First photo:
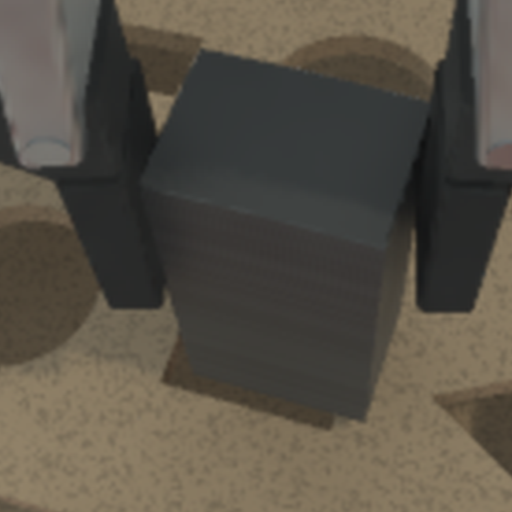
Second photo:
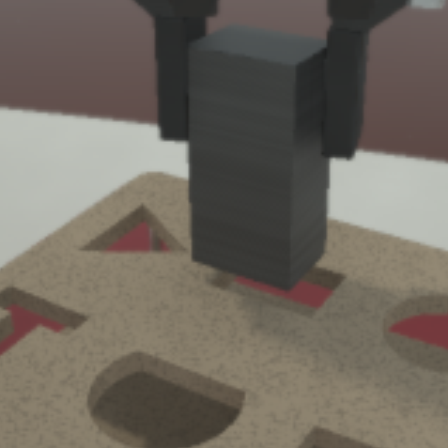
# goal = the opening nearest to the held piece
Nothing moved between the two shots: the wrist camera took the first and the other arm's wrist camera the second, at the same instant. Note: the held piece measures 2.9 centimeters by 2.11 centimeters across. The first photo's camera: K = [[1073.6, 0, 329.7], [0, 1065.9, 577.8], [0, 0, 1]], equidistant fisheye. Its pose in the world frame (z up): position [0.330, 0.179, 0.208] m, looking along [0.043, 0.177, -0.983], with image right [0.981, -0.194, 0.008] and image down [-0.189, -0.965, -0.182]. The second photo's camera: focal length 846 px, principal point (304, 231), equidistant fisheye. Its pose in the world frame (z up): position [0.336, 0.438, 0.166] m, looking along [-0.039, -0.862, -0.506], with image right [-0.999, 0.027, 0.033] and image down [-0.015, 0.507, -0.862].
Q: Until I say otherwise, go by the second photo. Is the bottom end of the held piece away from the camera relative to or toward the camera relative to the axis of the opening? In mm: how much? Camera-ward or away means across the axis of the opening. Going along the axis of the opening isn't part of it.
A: 2.2 mm away

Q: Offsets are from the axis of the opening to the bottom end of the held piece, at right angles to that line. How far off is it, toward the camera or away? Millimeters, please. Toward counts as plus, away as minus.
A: -2.2 mm

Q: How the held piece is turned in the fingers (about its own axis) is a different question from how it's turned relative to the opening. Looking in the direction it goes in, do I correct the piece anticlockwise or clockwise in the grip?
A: anticlockwise

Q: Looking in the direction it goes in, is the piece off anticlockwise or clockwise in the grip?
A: clockwise
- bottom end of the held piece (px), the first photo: (298, 341)
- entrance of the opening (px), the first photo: (264, 348)
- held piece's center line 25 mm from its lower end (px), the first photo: (294, 273)
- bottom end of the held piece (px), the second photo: (259, 258)
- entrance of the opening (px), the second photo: (279, 280)
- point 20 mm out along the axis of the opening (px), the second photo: (280, 214)
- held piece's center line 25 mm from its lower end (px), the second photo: (259, 173)
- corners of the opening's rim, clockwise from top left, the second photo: (209, 284), (250, 246), (347, 275), (310, 317)
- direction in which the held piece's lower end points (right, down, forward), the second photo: [-0.03, 0.86, 0.51]
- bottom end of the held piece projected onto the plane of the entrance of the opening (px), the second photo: (259, 275)
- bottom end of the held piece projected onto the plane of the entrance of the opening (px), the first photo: (298, 354)
